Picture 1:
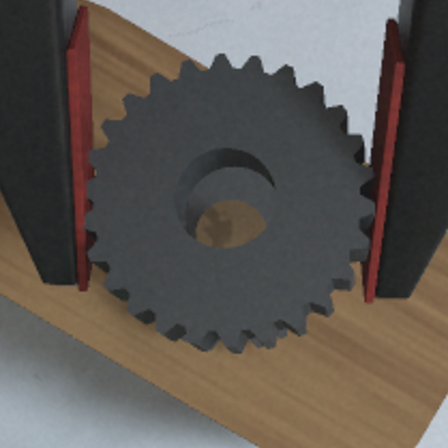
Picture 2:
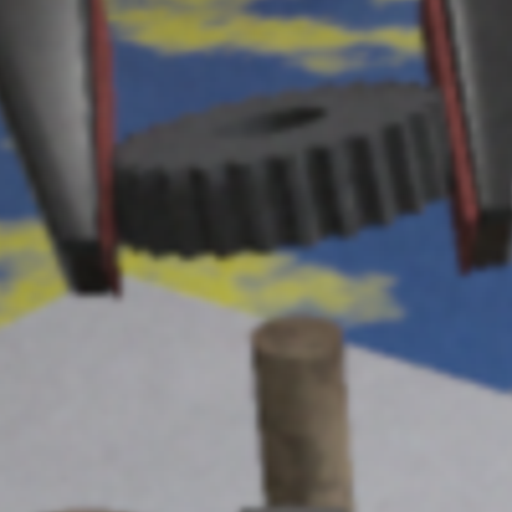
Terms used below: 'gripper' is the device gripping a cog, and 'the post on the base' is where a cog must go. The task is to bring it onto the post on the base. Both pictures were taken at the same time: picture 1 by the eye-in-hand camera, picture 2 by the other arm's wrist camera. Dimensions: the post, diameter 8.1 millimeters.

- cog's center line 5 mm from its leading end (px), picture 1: [227, 203]
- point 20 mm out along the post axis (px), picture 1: [232, 227]
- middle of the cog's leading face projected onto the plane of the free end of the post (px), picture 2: [295, 326]
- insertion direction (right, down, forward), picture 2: [0.12, 0.95, 0.29]
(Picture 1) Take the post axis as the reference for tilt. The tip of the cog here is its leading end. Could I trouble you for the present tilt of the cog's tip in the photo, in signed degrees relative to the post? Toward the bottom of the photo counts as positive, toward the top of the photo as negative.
+9°
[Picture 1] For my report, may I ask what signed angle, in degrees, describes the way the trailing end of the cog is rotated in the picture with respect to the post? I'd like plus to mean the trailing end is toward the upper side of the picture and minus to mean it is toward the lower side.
+9°
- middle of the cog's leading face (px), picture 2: [286, 207]
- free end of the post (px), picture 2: [296, 335]
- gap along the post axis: 11 mm
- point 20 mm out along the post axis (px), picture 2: [279, 118]
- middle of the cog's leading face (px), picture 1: [233, 213]
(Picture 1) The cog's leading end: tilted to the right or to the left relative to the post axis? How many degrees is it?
right, 6°
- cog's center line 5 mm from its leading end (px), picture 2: [275, 152]
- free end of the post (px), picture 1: [231, 235]
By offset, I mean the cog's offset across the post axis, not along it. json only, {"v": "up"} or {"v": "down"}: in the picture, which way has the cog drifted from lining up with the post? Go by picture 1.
{"v": "up"}
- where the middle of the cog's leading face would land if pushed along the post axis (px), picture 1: [232, 219]
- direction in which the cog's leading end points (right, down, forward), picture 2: [0.22, 0.97, 0.14]
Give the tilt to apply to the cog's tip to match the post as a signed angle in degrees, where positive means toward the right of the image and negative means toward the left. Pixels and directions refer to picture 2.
-7°
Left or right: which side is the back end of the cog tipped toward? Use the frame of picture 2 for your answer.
Left
